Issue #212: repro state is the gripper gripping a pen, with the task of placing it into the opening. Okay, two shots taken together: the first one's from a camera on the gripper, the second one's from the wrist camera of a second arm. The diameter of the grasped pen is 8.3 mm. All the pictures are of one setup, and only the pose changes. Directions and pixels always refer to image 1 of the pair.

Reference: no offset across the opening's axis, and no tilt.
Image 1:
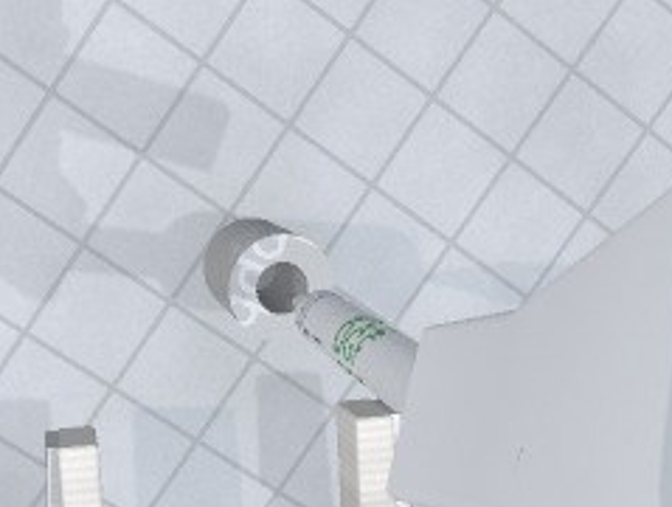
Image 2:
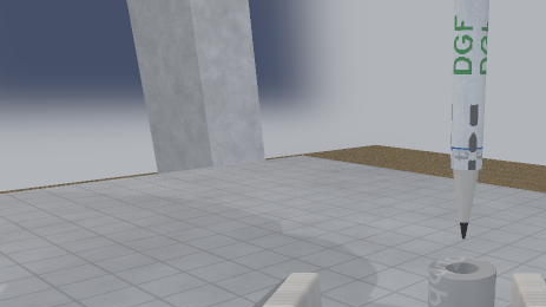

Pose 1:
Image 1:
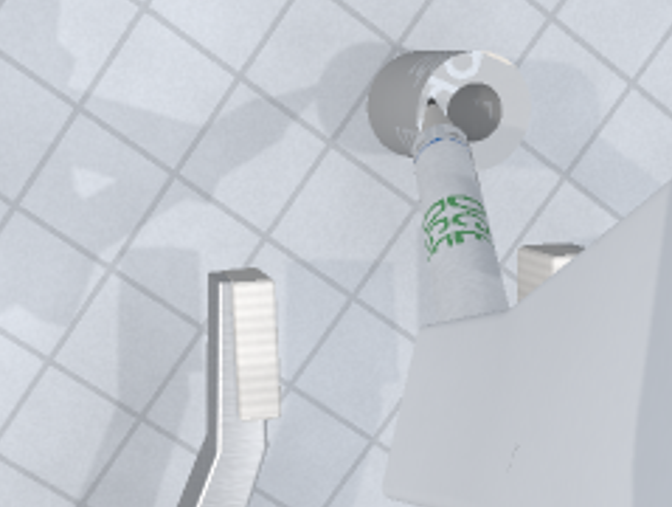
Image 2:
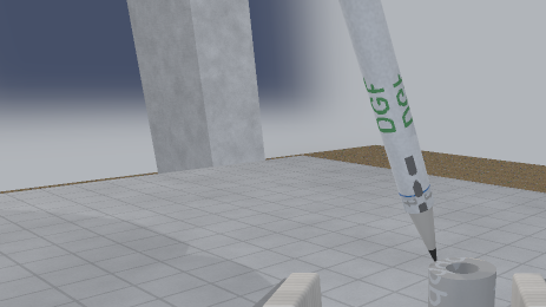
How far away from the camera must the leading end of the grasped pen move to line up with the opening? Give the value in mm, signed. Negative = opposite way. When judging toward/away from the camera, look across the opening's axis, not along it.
8.0
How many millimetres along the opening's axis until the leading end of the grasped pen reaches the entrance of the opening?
1.1 mm

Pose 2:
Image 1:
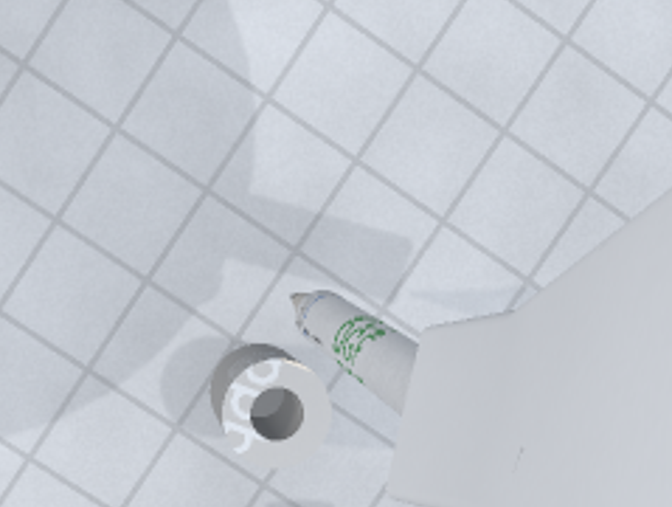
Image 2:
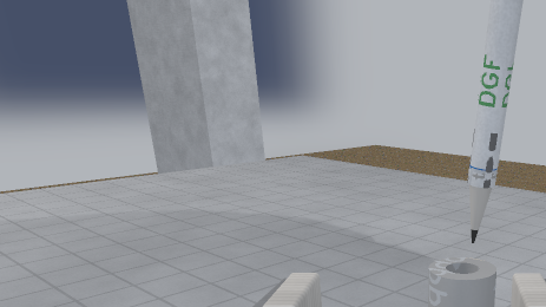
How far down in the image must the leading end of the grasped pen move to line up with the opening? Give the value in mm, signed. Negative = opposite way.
20.5
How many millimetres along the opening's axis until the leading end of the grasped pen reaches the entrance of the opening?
1.3 mm
